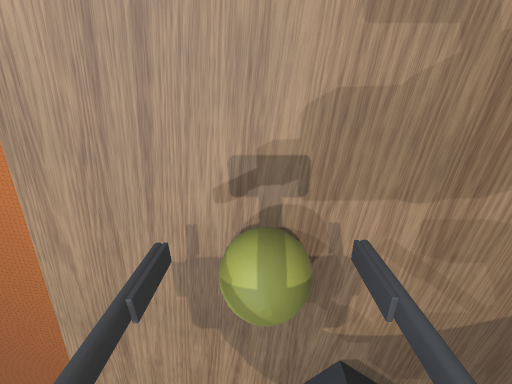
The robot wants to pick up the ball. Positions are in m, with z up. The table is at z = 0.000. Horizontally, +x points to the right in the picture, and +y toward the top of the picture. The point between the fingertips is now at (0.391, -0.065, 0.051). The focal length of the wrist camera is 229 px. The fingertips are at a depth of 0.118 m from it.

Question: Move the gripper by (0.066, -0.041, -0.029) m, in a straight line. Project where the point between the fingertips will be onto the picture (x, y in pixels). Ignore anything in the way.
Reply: (354, 274)

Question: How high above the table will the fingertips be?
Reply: 0.022 m

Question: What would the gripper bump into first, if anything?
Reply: The ball
